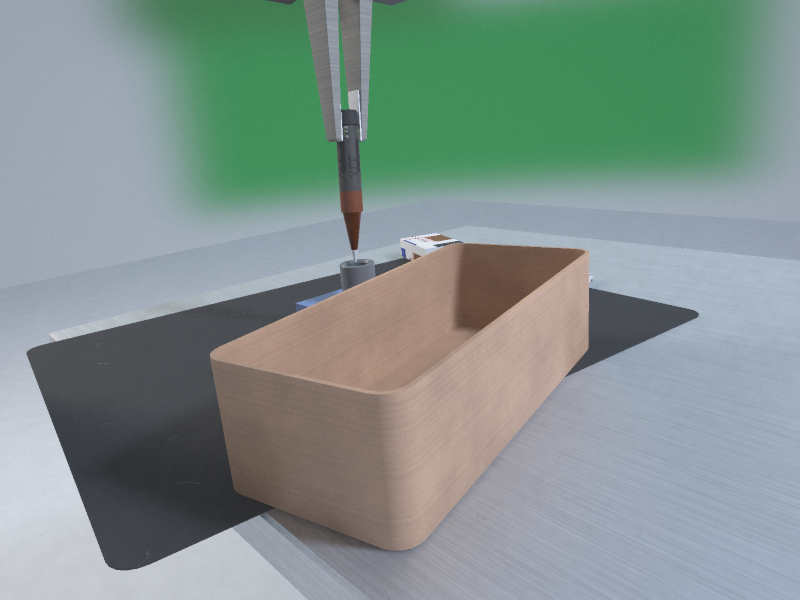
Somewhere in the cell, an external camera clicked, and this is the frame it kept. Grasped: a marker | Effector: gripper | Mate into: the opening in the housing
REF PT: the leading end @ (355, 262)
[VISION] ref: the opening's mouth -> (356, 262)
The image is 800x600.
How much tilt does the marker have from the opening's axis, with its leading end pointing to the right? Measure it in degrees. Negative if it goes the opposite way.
-2.2

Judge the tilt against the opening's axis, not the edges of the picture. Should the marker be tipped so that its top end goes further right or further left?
left

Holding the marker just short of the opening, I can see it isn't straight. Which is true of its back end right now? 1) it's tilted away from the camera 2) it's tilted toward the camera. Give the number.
1

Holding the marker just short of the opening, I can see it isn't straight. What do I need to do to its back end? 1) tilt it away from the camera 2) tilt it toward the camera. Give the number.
2

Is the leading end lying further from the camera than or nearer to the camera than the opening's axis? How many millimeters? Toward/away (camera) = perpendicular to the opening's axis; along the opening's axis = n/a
Can't tell exactly from this view: probably between 2.0 mm nearer and 13.0 mm further. I'd look again from closer, or from another side.
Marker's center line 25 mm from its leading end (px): (353, 230)
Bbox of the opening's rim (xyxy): [345, 260, 368, 265]
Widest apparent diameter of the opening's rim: 23 px
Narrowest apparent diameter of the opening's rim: 5 px
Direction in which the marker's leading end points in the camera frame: [0.05, 0.98, 0.19]
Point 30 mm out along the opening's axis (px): (353, 225)
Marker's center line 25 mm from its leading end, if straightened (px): (352, 231)
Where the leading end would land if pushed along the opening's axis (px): (355, 262)
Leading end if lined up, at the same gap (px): (356, 262)
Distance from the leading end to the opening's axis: 2.9 mm
